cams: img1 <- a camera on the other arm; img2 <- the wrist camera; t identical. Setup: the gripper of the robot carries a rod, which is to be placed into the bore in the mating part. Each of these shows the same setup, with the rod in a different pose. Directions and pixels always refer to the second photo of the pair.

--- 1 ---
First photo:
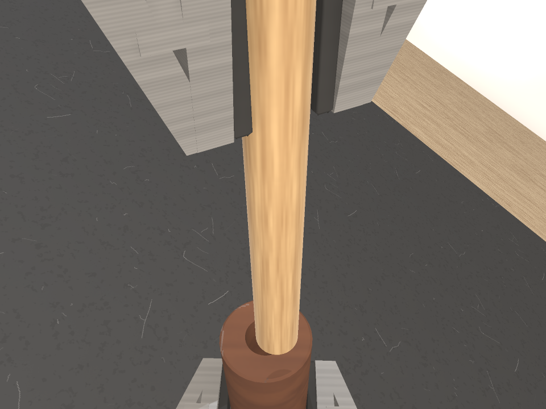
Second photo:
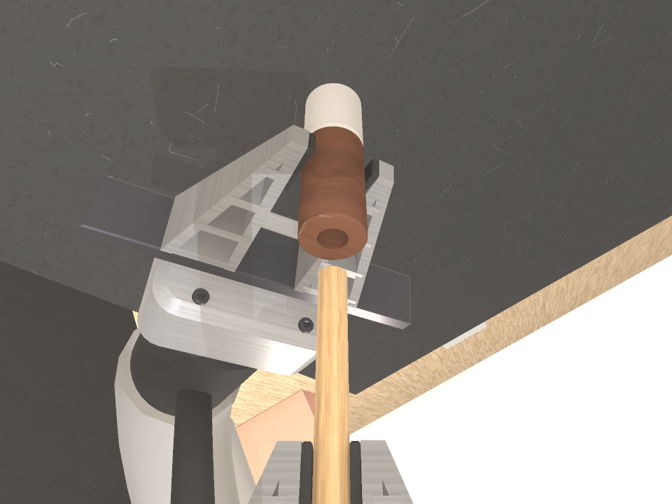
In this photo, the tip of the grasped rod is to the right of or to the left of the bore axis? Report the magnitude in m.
0.0000 m
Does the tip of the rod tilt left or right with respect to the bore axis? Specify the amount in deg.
0 deg
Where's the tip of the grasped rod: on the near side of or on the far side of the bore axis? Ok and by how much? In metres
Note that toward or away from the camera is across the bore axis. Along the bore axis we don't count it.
0.0043 m to the far side
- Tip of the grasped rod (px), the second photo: (332, 272)
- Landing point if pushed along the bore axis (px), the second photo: (332, 251)

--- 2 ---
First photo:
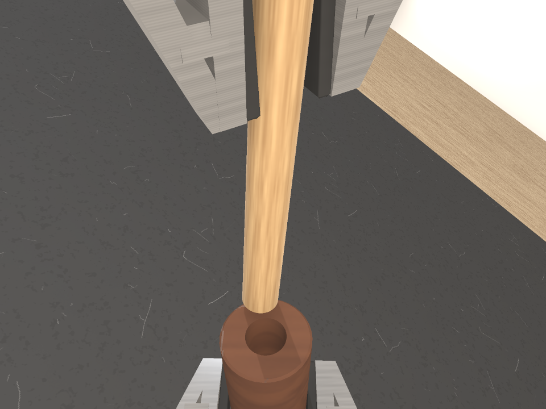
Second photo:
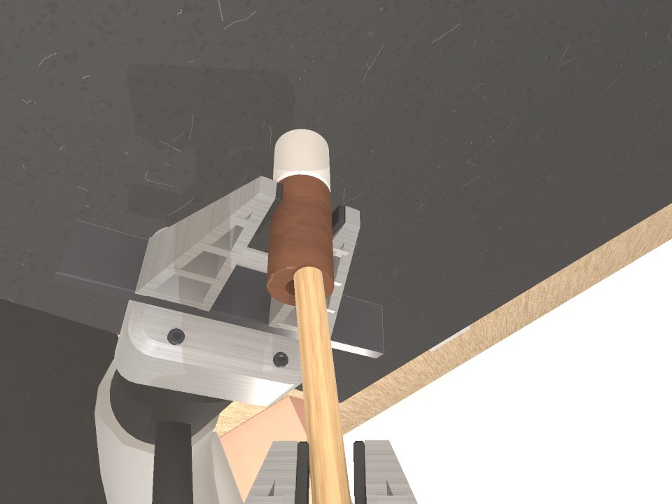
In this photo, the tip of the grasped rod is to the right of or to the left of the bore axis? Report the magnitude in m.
0.0016 m right
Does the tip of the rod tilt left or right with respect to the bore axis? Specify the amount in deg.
5 deg left
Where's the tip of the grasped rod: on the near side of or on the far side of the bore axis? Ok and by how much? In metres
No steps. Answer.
0.0065 m to the near side
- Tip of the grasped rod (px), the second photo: (307, 273)
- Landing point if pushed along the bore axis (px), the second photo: (307, 270)

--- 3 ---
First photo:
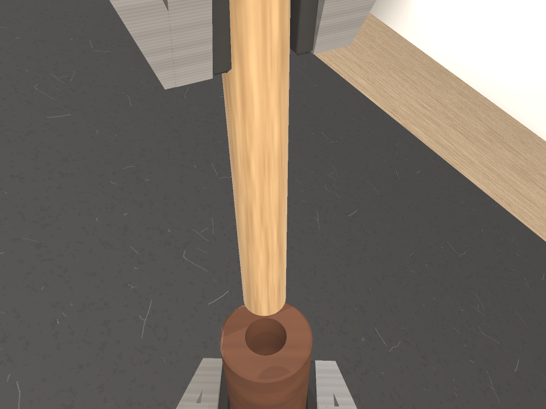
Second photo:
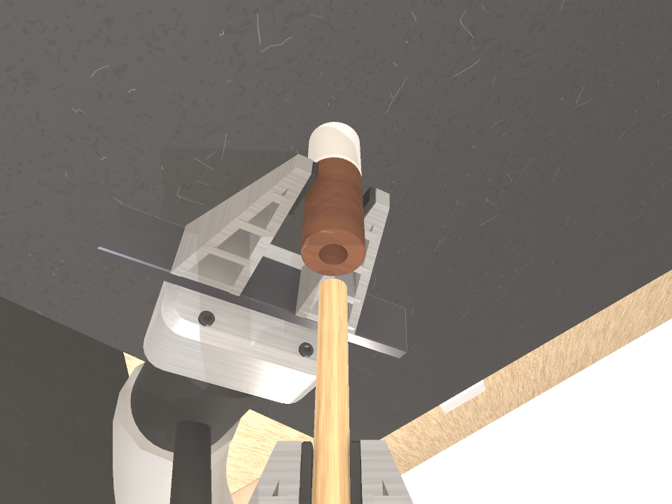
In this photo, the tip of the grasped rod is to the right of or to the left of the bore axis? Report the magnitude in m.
0.0000 m
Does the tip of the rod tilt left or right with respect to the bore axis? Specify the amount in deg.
0 deg
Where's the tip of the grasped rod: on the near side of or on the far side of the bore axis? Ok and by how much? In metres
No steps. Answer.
0.0000 m
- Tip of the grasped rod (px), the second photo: (333, 286)
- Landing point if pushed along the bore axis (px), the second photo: (333, 254)

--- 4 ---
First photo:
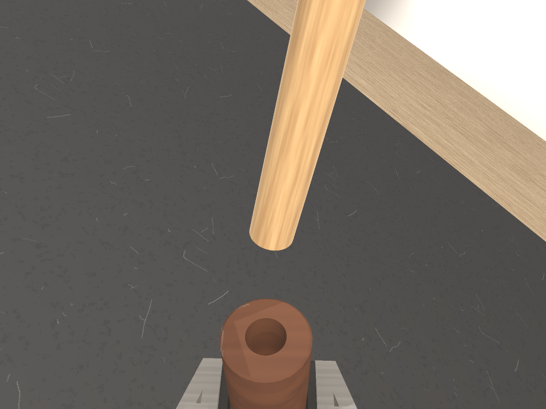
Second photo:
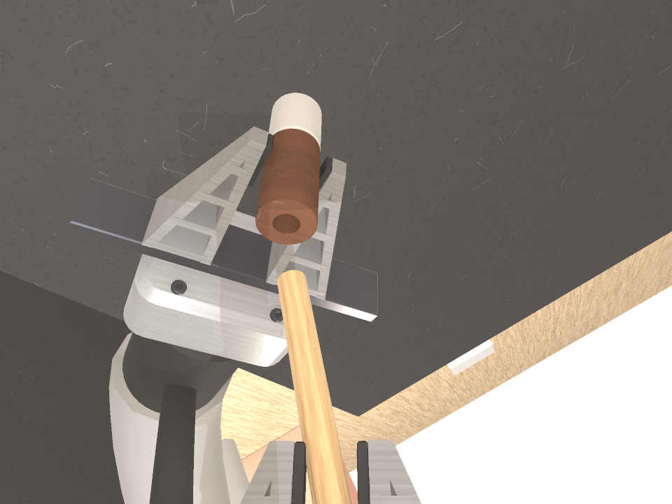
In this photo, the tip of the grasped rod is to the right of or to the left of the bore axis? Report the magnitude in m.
0.0022 m right
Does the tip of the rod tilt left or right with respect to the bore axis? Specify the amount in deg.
12 deg left
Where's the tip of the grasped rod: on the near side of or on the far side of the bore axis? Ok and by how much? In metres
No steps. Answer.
0.0034 m to the near side
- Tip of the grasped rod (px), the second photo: (291, 277)
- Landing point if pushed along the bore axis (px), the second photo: (295, 215)

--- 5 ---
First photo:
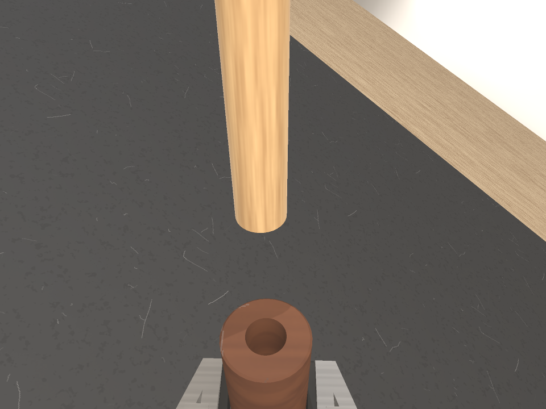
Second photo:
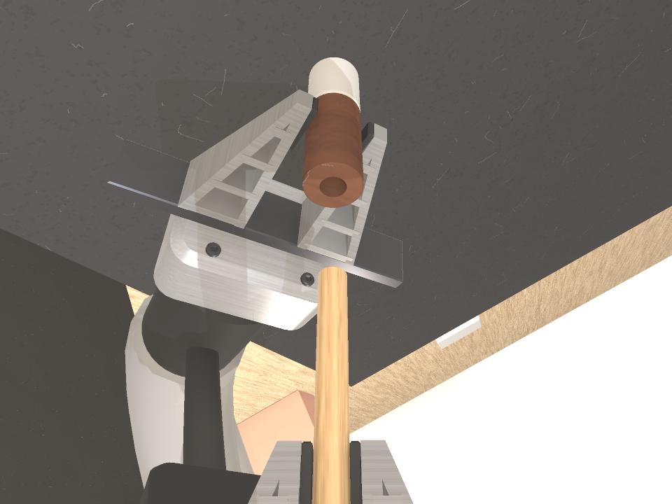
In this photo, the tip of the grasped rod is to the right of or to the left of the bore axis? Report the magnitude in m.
0.0000 m
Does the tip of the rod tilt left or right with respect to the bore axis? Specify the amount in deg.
0 deg
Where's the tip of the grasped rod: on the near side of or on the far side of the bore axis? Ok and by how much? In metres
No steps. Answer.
0.0000 m
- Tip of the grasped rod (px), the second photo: (332, 273)
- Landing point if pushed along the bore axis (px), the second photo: (333, 187)
